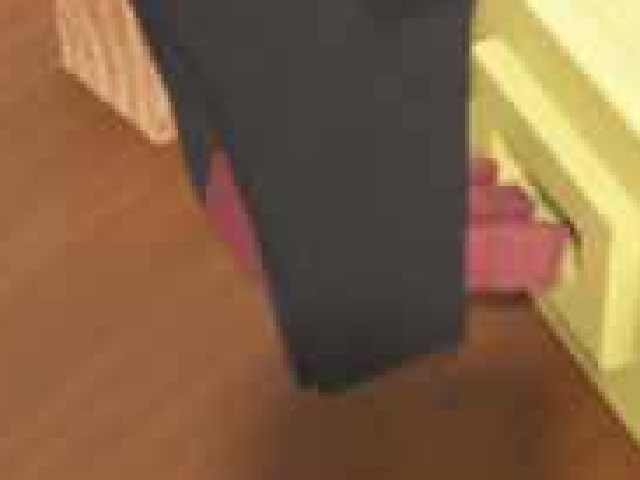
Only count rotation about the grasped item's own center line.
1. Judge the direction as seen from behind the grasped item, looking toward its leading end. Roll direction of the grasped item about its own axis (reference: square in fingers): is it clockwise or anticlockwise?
anticlockwise
